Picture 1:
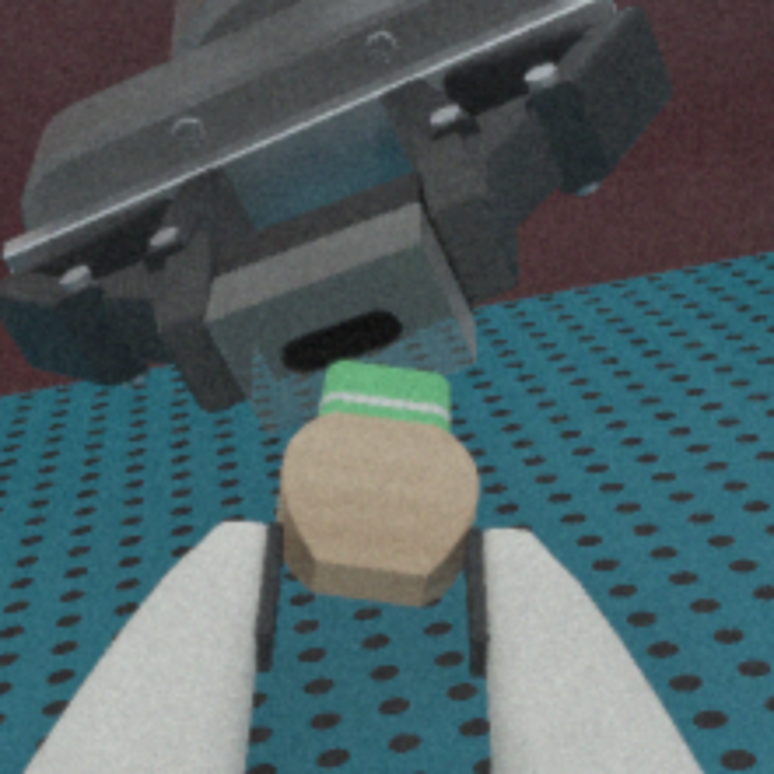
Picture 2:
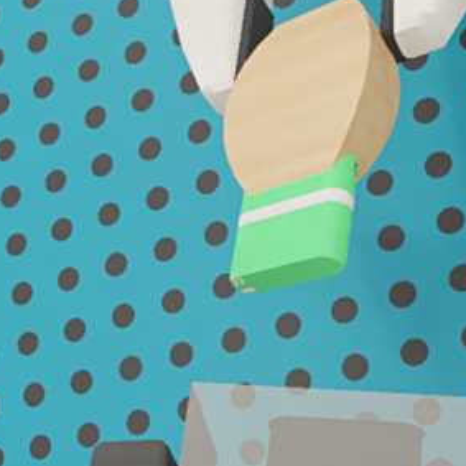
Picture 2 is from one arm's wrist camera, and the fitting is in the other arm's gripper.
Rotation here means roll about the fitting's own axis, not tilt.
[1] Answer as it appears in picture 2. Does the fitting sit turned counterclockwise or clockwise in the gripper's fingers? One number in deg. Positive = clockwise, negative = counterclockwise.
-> -6
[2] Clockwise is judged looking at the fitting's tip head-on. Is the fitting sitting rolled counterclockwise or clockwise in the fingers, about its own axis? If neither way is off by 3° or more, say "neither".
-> counterclockwise
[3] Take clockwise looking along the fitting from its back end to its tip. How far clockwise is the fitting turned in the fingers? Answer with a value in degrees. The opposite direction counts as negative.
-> 6
